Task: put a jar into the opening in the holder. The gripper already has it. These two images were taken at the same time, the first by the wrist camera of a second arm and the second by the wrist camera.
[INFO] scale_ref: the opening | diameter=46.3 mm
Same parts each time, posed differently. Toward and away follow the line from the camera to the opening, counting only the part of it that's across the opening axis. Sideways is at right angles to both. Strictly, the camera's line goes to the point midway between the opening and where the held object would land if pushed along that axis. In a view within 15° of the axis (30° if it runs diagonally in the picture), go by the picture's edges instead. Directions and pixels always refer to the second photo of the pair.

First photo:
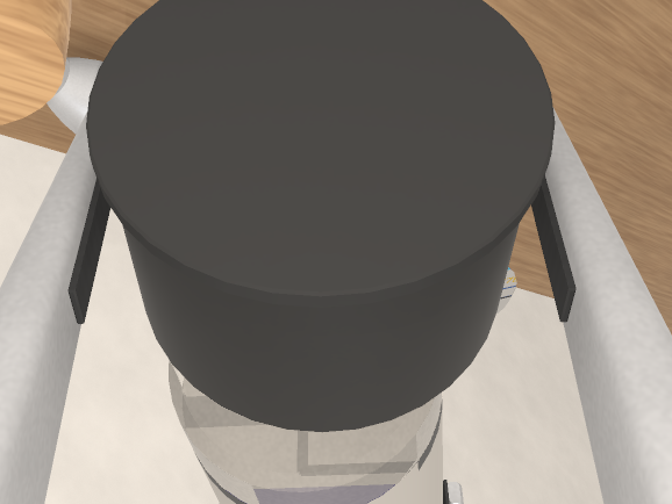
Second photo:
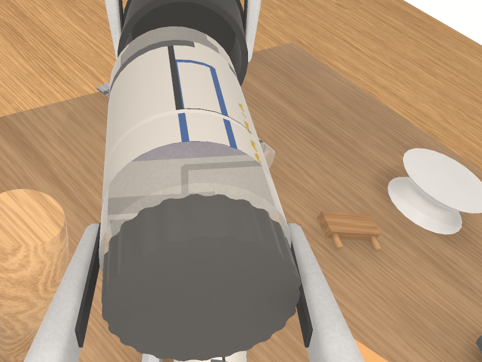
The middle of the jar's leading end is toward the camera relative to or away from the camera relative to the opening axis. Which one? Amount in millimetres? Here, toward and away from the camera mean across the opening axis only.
toward, 1.0 mm
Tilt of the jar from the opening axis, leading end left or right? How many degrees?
left, 5°
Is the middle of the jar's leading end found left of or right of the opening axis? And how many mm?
left, 3.2 mm
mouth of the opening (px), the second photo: [182, 62]
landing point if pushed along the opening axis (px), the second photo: [174, 59]

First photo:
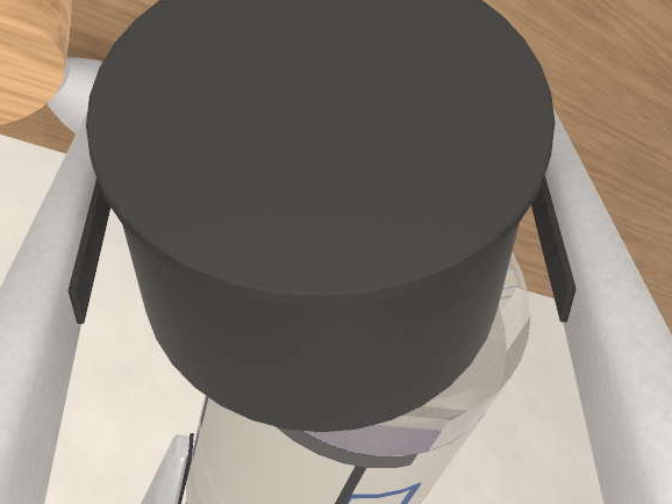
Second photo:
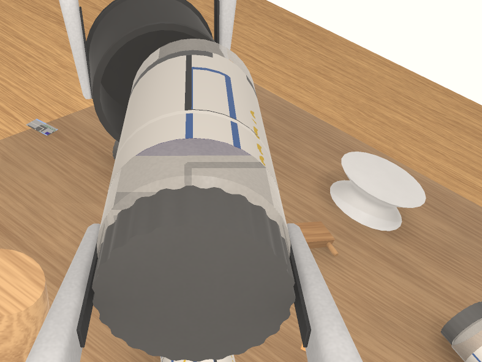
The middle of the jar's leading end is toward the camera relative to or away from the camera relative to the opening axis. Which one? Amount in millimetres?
away, 4.1 mm
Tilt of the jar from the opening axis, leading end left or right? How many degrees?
right, 11°
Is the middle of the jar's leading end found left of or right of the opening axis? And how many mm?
right, 9.4 mm
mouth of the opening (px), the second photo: [163, 94]
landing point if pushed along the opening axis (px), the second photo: [191, 93]

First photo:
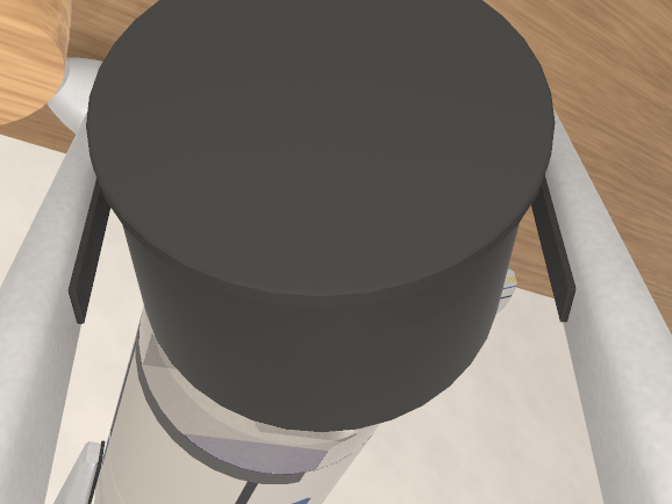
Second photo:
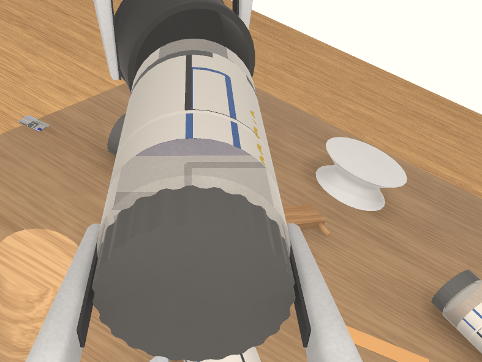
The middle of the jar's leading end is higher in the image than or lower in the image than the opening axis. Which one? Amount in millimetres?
lower, 3.2 mm
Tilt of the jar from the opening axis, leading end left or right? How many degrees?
right, 16°
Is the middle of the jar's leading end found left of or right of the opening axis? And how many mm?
left, 4.9 mm
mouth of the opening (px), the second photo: [193, 71]
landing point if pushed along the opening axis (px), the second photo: [181, 80]

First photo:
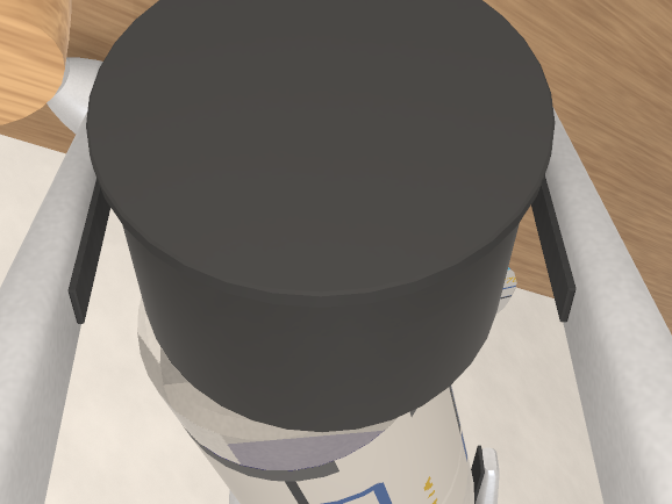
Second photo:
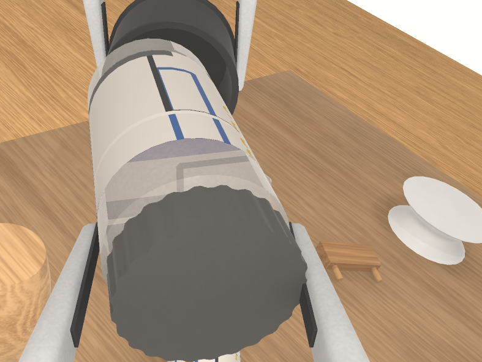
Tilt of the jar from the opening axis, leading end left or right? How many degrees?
left, 11°
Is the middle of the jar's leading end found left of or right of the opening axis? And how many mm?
left, 6.8 mm
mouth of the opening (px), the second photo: [169, 91]
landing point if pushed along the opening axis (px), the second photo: [151, 91]

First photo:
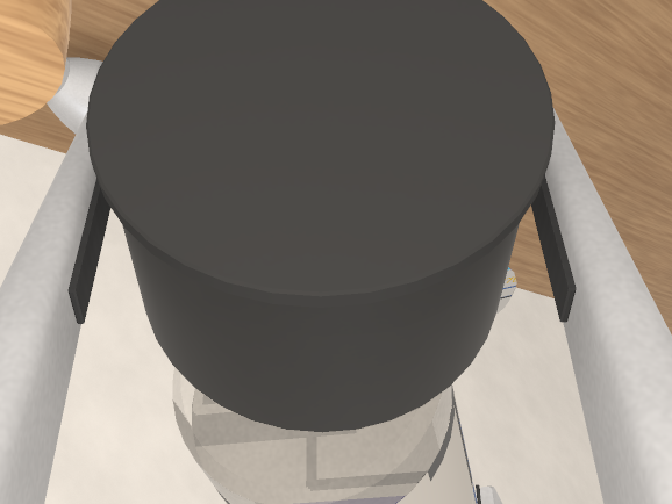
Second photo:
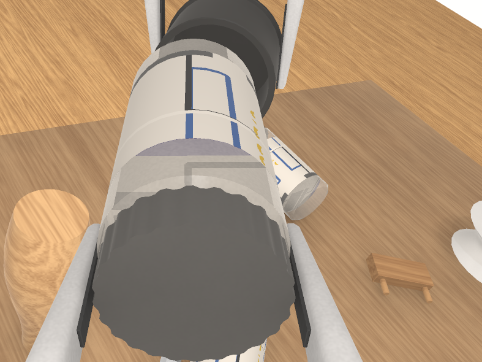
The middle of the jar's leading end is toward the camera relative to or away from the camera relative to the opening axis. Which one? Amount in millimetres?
toward, 2.2 mm
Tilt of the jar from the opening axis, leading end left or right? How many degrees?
left, 10°
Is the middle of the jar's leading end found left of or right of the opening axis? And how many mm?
left, 4.0 mm
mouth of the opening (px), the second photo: [211, 83]
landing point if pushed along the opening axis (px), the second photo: [204, 74]

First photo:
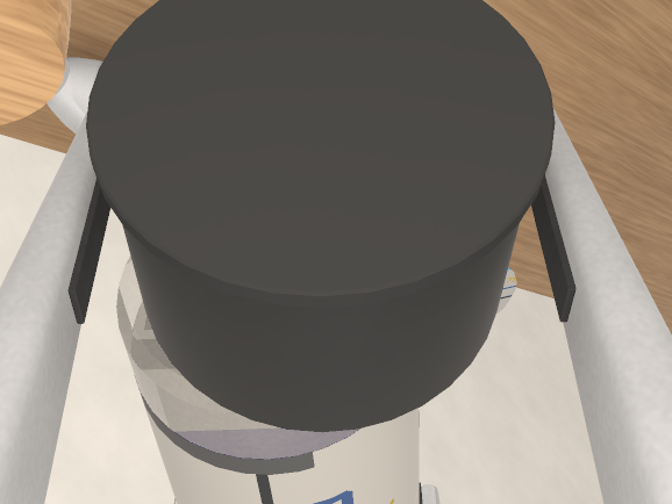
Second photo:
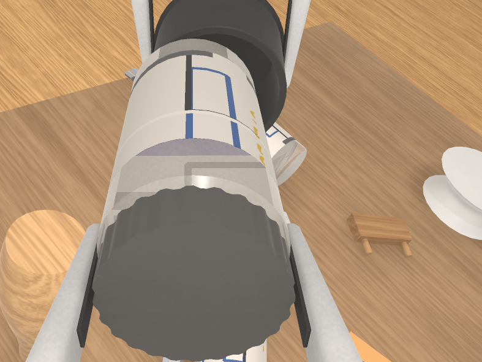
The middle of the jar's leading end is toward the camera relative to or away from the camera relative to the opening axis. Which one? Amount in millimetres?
away, 0.6 mm
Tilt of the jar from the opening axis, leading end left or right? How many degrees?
left, 3°
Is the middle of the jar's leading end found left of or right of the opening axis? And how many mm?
left, 8.2 mm
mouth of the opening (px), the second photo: [215, 94]
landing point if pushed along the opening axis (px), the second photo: [193, 94]
